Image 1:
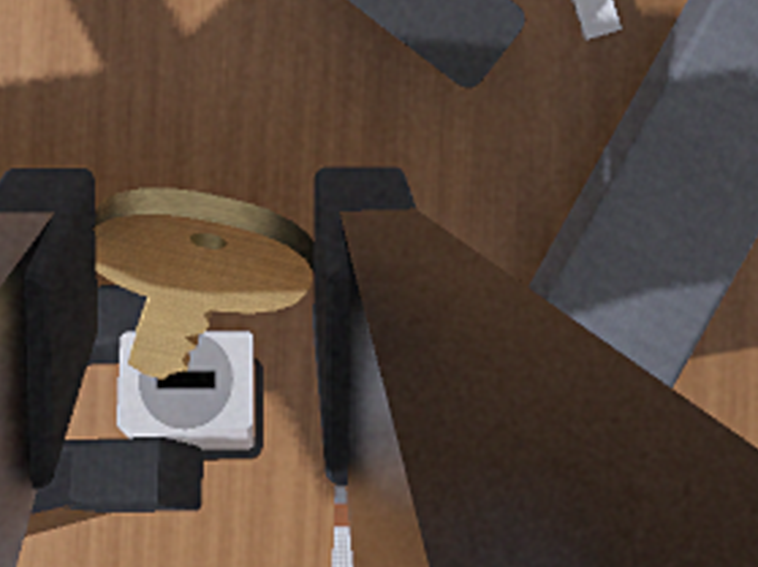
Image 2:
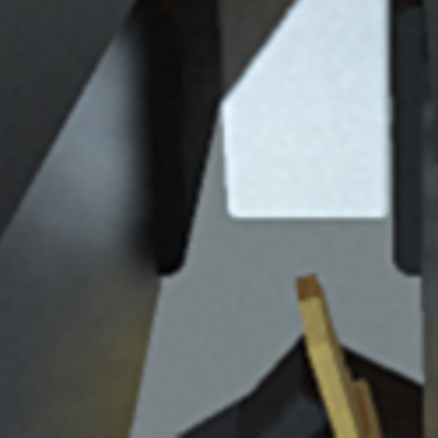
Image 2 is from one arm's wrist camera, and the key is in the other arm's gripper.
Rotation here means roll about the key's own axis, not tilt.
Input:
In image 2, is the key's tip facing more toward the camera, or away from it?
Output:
toward
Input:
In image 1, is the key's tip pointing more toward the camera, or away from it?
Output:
away
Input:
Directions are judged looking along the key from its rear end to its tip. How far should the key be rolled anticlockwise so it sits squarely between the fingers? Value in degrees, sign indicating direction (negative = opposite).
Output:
9
